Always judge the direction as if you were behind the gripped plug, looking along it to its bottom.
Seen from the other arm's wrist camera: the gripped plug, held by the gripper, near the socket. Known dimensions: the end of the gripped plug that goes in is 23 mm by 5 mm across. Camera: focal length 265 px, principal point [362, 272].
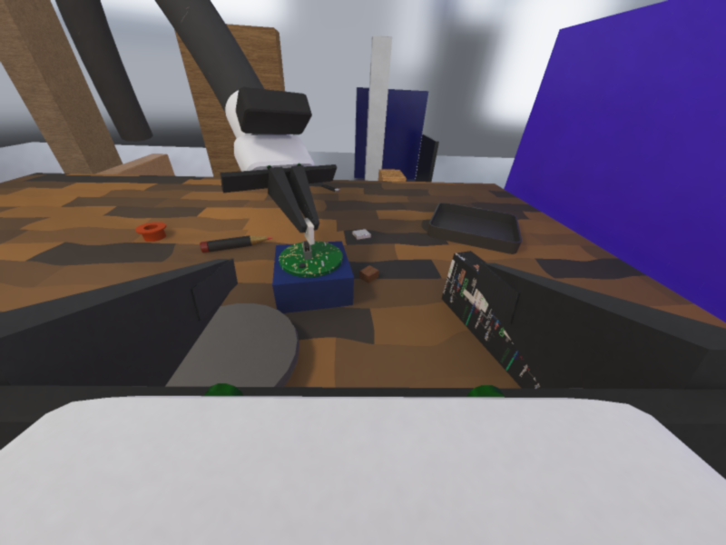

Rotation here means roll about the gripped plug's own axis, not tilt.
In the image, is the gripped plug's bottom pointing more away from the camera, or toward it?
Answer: away
